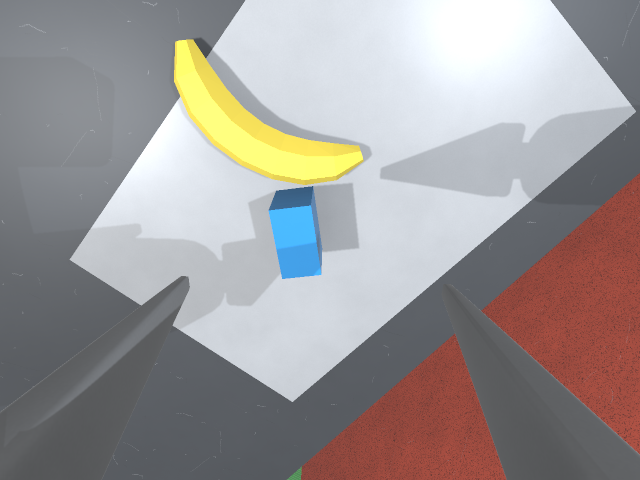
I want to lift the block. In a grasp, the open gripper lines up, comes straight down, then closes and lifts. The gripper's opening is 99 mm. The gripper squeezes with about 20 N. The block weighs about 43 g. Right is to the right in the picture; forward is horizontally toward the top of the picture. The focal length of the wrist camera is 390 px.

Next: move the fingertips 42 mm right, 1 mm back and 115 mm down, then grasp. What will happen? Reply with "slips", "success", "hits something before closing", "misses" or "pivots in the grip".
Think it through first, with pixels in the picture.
Open fingertips: (309, 192) and (460, 197)
Their height above the table: 12 mm
Way in: a finger hits the block at (304, 210).
Answer: hits something before closing

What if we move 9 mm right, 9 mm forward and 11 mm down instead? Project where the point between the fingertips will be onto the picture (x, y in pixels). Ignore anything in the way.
(338, 252)

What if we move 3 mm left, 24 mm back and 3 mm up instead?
(308, 338)

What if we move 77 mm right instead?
(513, 287)

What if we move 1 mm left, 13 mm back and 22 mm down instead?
(315, 284)

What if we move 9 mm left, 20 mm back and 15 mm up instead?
(289, 350)

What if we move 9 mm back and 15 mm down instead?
(316, 285)

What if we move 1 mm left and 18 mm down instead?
(314, 263)

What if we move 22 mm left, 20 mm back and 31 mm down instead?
(272, 286)
